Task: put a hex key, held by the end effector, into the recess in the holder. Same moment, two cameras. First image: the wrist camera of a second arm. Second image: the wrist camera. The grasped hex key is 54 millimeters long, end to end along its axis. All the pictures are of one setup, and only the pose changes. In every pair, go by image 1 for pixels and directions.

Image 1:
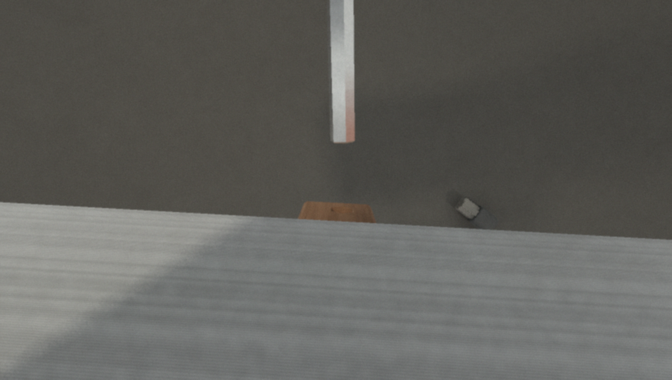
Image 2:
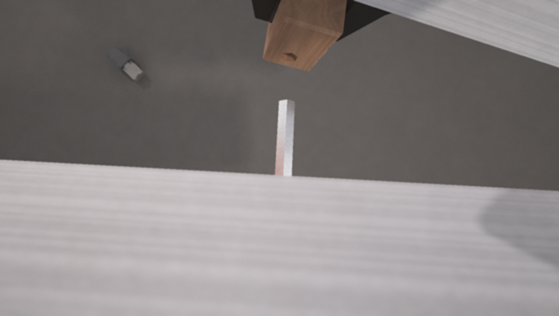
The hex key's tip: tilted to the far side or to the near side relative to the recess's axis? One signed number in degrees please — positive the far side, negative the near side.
4
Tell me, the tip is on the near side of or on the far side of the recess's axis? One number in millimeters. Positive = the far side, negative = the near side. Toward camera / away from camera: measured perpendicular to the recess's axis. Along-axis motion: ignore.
-3.3
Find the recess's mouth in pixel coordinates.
(341, 209)
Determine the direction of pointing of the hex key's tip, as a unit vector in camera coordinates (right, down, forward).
[0.03, 0.96, 0.27]

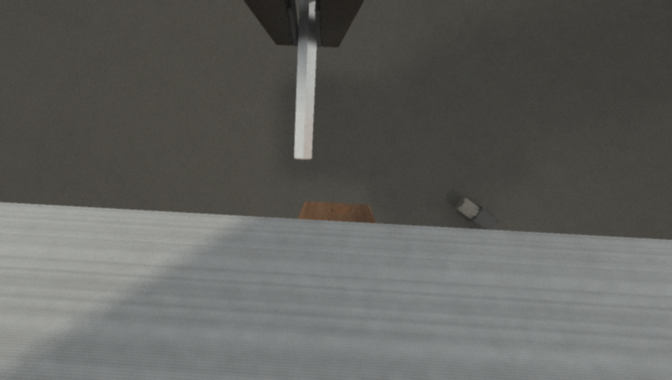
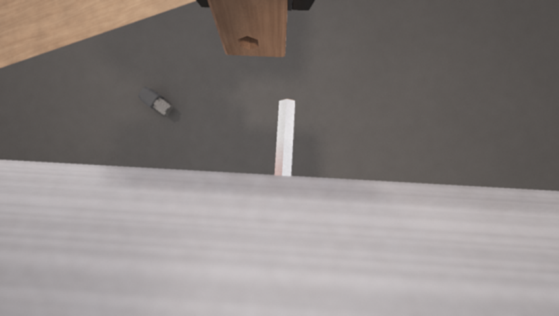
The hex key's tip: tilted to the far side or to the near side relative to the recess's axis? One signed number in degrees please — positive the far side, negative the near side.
-1
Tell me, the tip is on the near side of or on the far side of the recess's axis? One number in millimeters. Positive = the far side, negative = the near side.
18.6
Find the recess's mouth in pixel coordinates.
(341, 209)
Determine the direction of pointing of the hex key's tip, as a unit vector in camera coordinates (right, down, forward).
[-0.05, 0.98, 0.19]

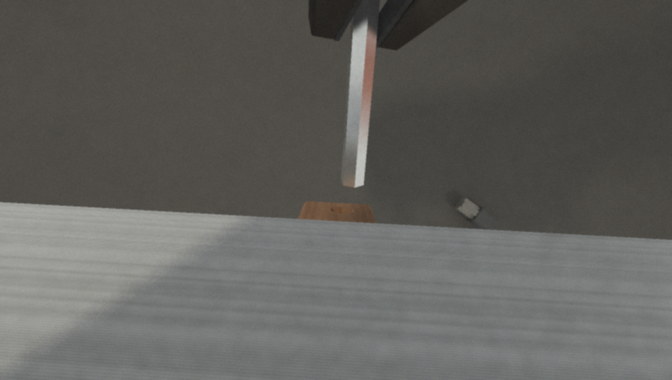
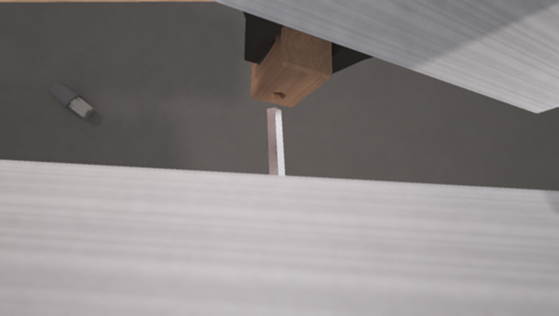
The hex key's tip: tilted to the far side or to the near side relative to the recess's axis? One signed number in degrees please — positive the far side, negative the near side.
10
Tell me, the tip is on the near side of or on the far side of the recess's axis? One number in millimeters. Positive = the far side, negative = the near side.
-0.8
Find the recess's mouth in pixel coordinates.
(341, 209)
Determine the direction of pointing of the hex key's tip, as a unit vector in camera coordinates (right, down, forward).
[-0.04, 0.93, 0.38]
